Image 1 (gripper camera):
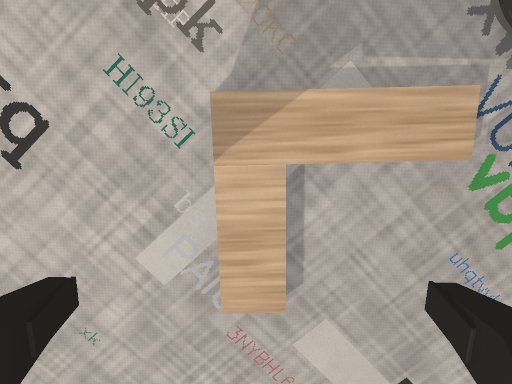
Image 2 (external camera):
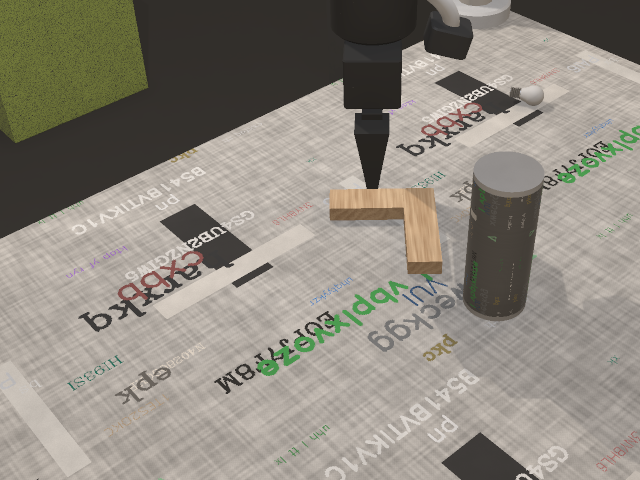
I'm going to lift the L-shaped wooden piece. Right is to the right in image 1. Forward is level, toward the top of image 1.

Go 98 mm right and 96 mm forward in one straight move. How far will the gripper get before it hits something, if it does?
About 93 mm
